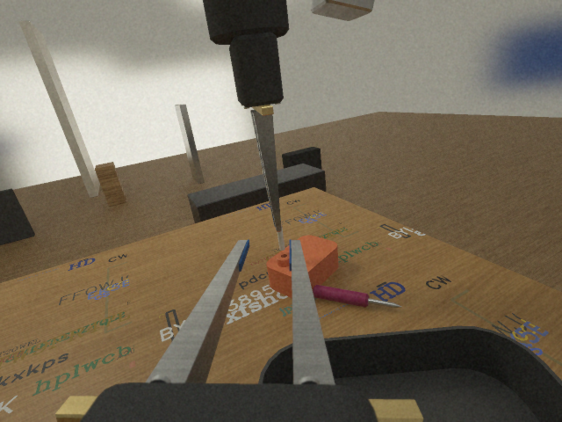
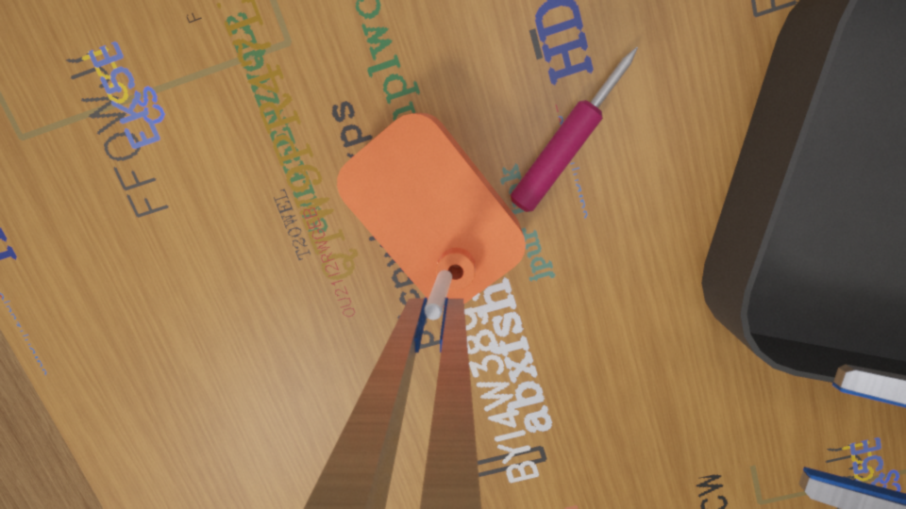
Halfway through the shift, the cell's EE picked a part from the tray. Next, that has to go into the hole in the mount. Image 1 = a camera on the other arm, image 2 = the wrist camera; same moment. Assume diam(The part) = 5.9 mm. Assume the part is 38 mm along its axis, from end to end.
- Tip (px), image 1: [282, 249]
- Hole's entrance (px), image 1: [284, 255]
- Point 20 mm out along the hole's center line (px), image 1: [281, 239]
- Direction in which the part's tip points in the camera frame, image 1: [0.13, 0.93, 0.35]
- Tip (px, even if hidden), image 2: [444, 276]
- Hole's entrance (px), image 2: [455, 272]
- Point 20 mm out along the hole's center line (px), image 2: [453, 288]
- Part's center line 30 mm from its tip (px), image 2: [435, 303]
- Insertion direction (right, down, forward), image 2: [0.04, -0.26, 0.96]
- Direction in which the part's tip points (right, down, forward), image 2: [0.09, -0.26, 0.96]
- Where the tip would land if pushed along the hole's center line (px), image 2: [445, 272]
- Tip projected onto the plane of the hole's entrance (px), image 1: [283, 254]
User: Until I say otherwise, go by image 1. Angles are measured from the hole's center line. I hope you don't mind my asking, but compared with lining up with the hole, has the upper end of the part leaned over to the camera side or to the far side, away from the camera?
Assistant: Far side
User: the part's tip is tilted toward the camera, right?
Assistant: yes
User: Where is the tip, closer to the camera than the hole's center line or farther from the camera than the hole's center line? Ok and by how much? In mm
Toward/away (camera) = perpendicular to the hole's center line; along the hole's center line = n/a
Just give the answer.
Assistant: Farther, 4.0 mm
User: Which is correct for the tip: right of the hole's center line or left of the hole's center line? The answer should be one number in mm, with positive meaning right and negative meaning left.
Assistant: -0.6
